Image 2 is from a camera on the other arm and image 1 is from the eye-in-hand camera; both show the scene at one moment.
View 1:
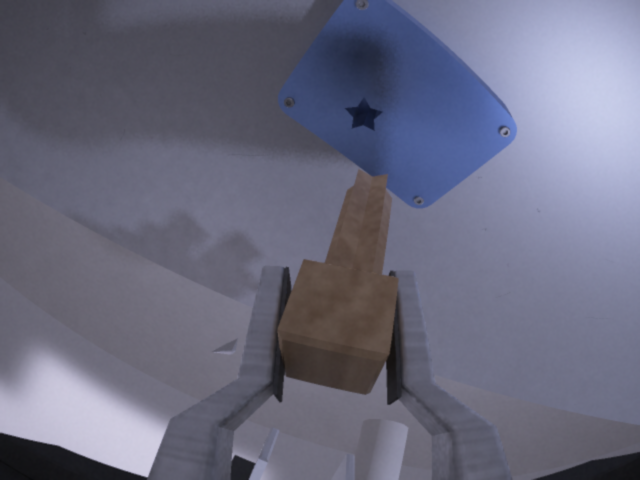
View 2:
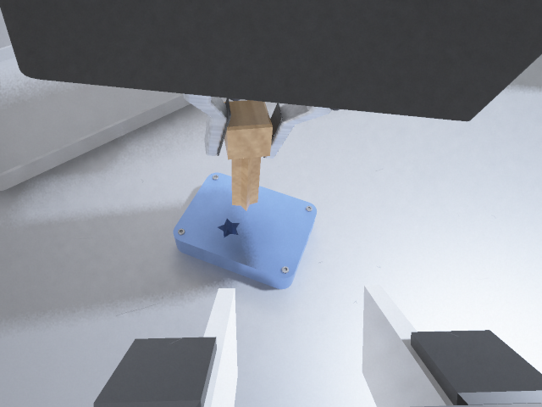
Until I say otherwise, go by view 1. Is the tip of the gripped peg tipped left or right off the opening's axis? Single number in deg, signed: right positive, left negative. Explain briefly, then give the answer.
Tip at [370, 186]
50 mm back along its center line: [336, 335]
If it were straight, that would be at [331, 338]
The difference has a component of 3.7 px right
At about 5.18 px/mm, that's 3.7 / 5.18 = 0.7 mm
Its rear end leans asin(0.7 / 50) = 1° that way, so its tip points left
Answer: -1
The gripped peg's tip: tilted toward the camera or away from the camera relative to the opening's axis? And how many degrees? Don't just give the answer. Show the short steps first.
Tip at [370, 186]
50 mm back along its center line: [336, 335]
If it were straight, that would be at [331, 338]
The difference has a component of 3.9 px toward the camera
At about 2.41 px/mm, that's 3.9 / 2.41 = 1.6 mm
Its rear end leans asin(1.6 / 50) = 2° that way, so its tip points away from the camera
Answer: 2° away
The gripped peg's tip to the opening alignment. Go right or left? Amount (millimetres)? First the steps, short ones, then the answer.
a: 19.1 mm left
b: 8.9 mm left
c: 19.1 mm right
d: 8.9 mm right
Tip at [370, 186], opening at [363, 115]
Gap along the axis ≈ 34.1 mm
Pushed straight in, it lands at [383, 134]
Its miss has a component of 24.1 px right
Scale that way ≈ 2.71 px/mm
Offset = 24.1 / 2.71 = 8.9 mm
Answer: b
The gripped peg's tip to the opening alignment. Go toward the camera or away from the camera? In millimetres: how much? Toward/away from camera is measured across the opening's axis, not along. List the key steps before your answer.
View 1: tip at [370, 186], opening at [363, 115]
View 2: tip at [244, 201], opening at [229, 228]
Let g be the gap along the axis, d the offset away from view 1's camera, and s the offset to the right in view 1
s ≈ 8.9 mm
In view 1 it looks 18.7 mm out along the axis: 0.42 g + 0.9 d - 0.08 s = 18.7
In view 2 it looks 13.7 mm out along the axis: 0.55 g - 0.84 d - 0.04 s = 13.7
Solving: g = 34.2 mm, d = 5.6 mm
Answer: 5.6 mm toward
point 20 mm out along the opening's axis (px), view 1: [354, 140]
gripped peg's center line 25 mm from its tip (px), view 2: [245, 168]
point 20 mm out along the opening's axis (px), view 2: [228, 208]
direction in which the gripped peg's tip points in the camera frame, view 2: [-0.08, 0.64, 0.77]
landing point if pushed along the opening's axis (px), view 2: [244, 235]
